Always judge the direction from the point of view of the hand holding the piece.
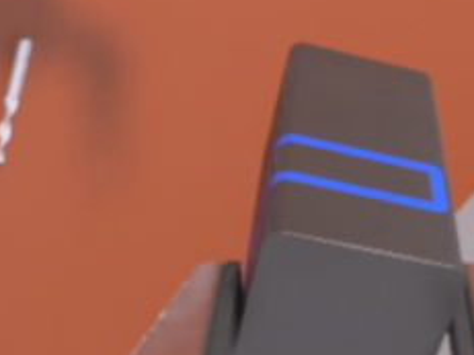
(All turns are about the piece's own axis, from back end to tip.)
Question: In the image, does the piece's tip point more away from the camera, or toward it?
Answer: Away
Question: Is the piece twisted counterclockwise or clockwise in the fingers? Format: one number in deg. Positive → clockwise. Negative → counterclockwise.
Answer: 13.8
